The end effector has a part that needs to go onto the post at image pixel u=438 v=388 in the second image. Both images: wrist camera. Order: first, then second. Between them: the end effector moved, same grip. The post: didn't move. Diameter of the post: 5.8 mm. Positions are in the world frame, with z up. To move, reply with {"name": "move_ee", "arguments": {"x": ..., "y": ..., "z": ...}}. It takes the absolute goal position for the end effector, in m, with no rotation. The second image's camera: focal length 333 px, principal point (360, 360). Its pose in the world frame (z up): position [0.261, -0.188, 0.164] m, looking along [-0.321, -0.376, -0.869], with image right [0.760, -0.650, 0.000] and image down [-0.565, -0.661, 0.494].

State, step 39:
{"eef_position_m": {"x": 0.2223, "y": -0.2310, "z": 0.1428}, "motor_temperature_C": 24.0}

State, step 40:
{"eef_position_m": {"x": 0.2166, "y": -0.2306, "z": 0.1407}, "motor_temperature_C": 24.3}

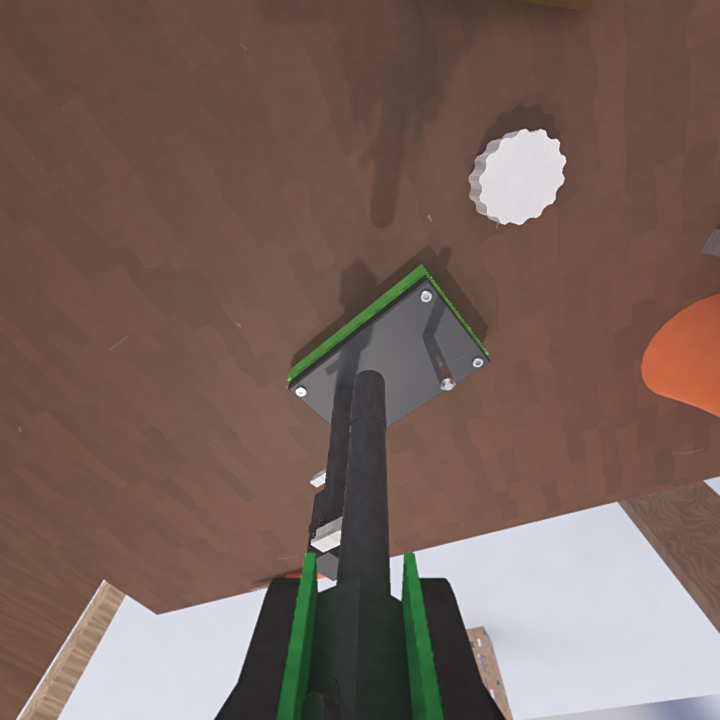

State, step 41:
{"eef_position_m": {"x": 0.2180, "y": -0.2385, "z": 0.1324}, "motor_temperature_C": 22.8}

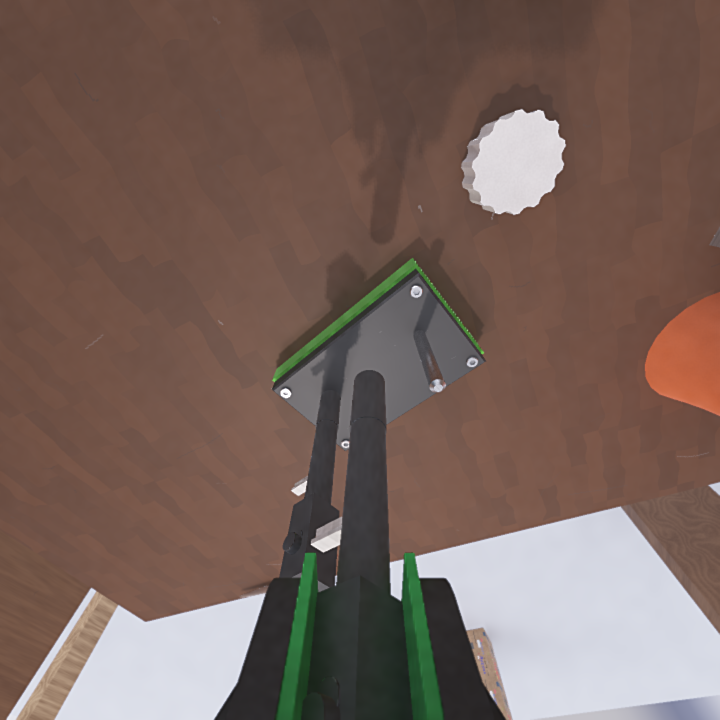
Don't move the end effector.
{"name": "move_ee", "arguments": {"x": 0.2180, "y": -0.2385, "z": 0.1324}}
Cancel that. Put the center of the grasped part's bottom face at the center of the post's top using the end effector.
{"name": "move_ee", "arguments": {"x": 0.2342, "y": -0.2574, "z": 0.1305}}
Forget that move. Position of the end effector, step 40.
{"x": 0.2166, "y": -0.2306, "z": 0.1407}
